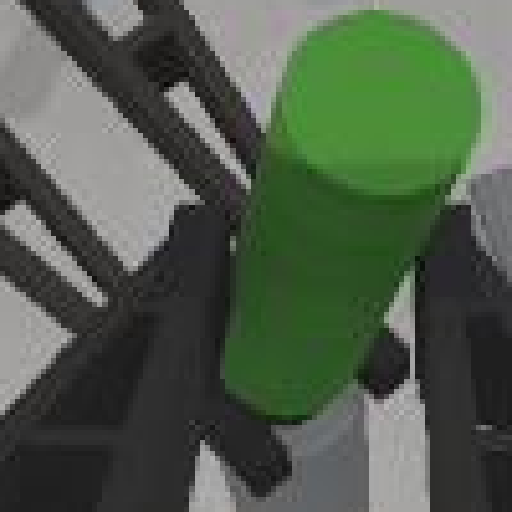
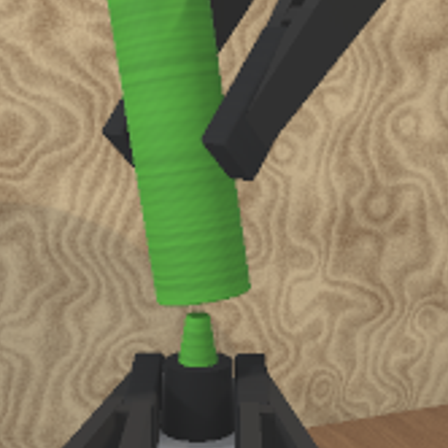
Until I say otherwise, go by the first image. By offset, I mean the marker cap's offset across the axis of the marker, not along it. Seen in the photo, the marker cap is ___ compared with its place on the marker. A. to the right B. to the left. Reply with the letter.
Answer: A
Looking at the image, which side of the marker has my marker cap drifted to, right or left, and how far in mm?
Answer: Right, 1.0 mm
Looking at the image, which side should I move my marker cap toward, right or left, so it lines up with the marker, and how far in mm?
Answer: Left, 1.0 mm
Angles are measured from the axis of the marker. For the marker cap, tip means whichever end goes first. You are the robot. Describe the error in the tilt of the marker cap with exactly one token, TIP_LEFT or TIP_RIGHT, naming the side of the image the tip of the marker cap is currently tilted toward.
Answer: TIP_LEFT
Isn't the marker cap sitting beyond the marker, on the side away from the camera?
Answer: No
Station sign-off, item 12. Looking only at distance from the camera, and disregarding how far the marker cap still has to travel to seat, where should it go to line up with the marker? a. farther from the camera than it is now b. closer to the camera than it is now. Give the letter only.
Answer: a
